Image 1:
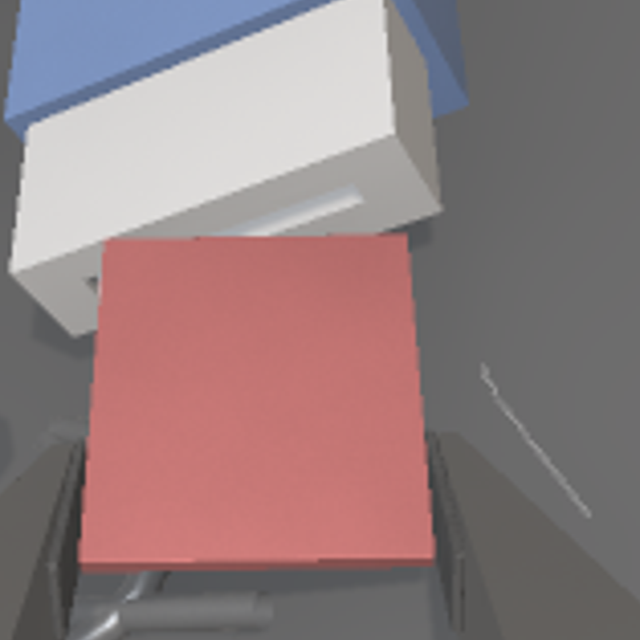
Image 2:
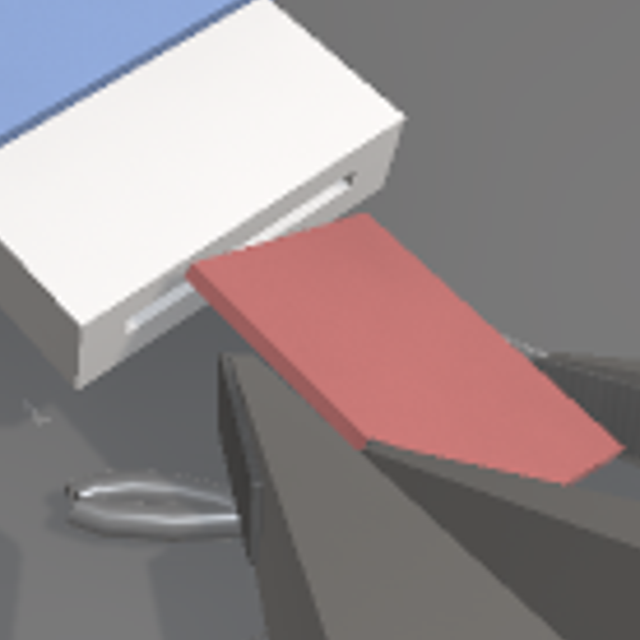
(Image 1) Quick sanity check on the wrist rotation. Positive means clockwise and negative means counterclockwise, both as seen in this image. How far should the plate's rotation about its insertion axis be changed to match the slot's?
-26°
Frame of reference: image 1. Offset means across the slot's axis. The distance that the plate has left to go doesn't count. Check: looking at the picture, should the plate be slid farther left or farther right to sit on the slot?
Farther left
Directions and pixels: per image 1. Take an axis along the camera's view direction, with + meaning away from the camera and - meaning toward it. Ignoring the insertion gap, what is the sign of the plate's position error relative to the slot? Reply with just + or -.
-
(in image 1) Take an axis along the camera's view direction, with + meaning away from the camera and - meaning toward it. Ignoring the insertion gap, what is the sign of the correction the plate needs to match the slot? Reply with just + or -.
+
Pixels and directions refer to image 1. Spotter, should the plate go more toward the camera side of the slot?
No
